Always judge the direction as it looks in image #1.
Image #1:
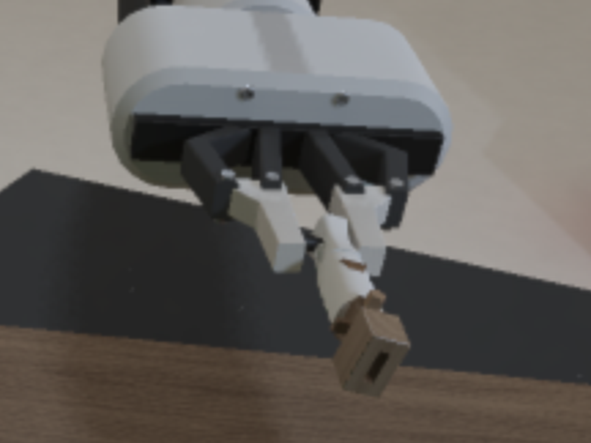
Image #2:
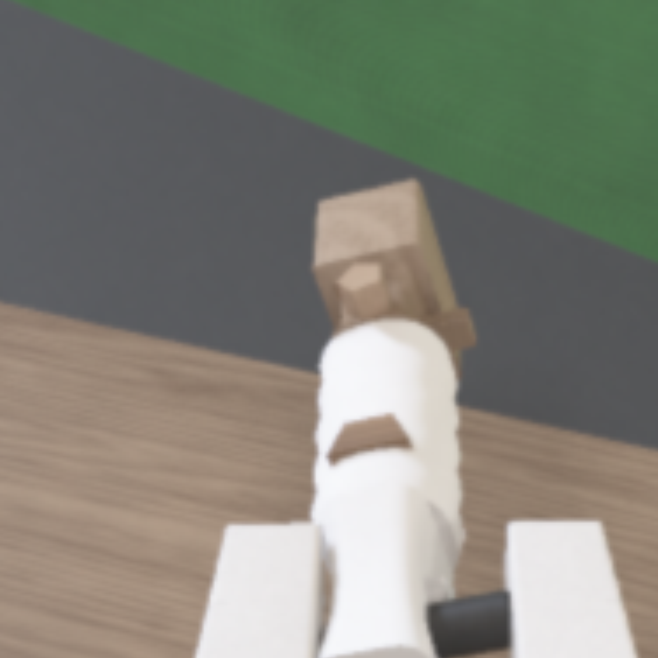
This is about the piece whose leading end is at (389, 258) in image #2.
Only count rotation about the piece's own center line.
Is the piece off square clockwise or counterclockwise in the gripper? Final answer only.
Clockwise
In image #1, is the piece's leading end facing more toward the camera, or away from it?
Toward
